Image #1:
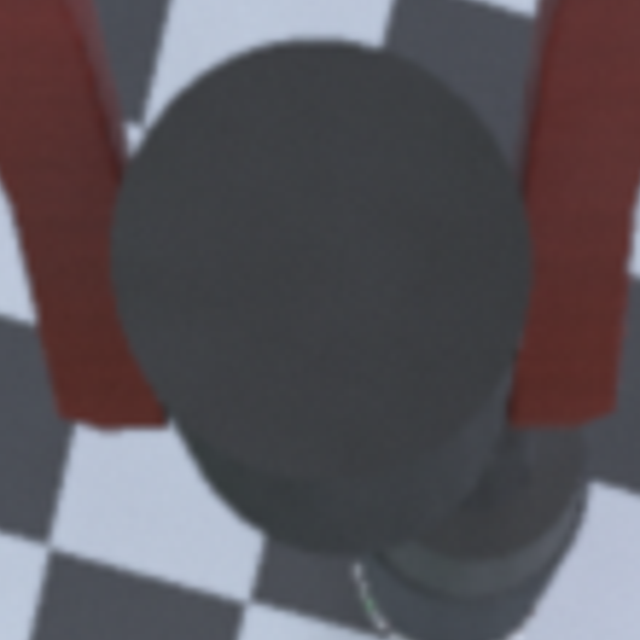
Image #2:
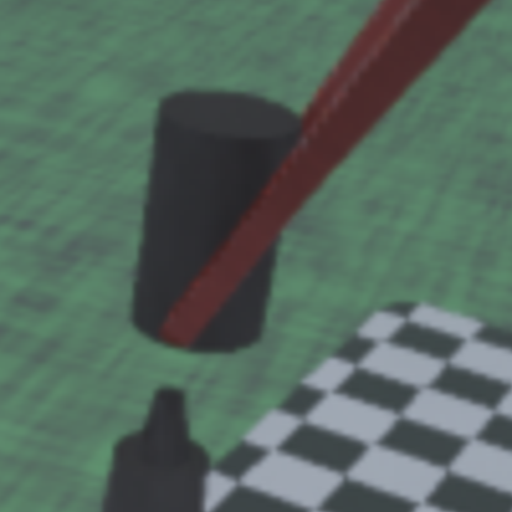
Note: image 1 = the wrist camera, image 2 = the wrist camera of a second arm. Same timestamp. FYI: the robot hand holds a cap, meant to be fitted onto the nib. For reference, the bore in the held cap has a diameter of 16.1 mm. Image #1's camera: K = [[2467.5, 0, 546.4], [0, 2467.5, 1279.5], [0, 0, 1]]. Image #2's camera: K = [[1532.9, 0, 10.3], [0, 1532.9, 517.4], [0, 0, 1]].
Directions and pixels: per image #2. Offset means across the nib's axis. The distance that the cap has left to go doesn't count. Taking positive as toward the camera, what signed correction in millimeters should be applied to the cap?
+7.9 mm
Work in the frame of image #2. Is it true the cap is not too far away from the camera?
No
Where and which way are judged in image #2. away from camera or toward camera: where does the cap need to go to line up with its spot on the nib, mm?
toward camera, 7.9 mm
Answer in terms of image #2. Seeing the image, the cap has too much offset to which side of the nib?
The right
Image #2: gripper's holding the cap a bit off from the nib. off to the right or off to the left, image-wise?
to the right
